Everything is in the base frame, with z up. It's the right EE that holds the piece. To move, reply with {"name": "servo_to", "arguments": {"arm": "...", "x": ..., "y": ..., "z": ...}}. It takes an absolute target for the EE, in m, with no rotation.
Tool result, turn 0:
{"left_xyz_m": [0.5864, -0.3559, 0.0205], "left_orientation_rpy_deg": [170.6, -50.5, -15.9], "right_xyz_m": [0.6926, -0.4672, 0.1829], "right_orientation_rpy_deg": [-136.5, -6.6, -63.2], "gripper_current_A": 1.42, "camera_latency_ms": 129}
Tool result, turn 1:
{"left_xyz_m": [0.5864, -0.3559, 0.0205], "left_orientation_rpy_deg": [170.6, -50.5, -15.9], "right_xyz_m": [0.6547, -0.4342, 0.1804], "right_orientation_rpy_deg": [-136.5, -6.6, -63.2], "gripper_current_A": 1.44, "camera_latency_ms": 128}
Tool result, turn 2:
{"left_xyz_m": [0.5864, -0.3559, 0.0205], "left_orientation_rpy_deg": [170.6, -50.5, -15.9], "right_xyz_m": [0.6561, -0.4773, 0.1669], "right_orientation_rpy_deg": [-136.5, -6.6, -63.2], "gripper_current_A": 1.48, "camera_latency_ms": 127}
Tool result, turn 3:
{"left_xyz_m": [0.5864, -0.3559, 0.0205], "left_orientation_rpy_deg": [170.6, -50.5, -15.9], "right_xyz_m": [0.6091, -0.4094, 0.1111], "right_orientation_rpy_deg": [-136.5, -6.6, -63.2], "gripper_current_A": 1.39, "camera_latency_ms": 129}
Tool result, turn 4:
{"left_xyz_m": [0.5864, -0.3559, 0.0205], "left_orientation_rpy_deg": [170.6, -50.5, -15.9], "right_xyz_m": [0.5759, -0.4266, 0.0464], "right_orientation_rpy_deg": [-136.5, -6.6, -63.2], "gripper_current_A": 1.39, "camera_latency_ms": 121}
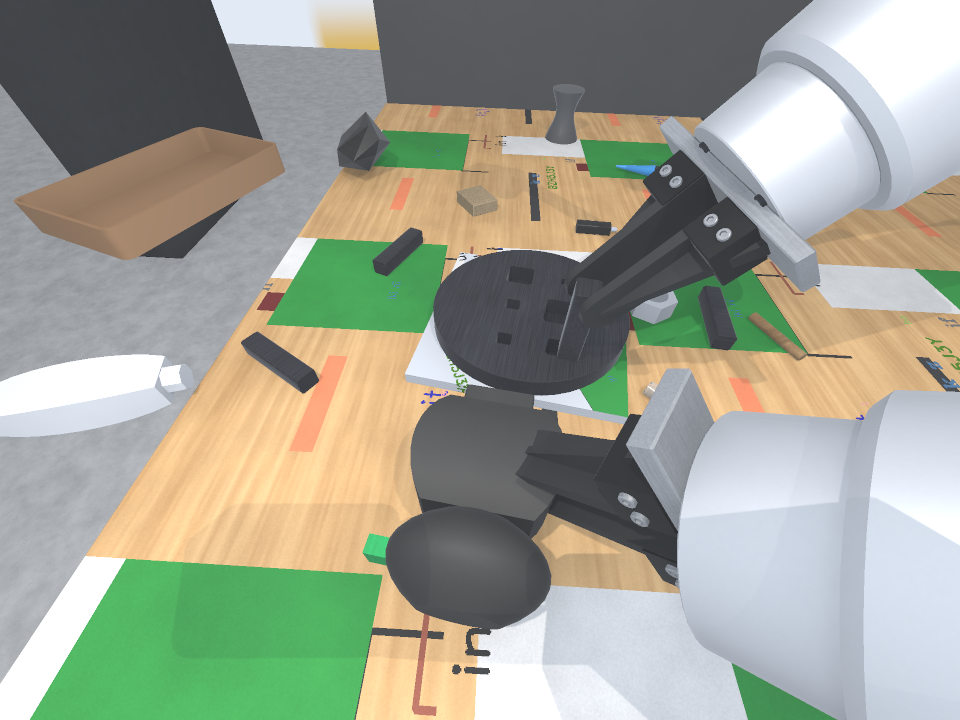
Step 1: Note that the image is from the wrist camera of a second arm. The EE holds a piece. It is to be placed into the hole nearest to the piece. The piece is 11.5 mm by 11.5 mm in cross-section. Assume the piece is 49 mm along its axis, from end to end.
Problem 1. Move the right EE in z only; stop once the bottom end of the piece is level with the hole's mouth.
{"name": "servo_to", "arguments": {"arm": "right", "x": 0.5759, "y": -0.4266, "z": 0.0455}}

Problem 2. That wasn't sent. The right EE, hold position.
{"name": "servo_to", "arguments": {"arm": "right", "x": 0.5759, "y": -0.4266, "z": 0.0464}}
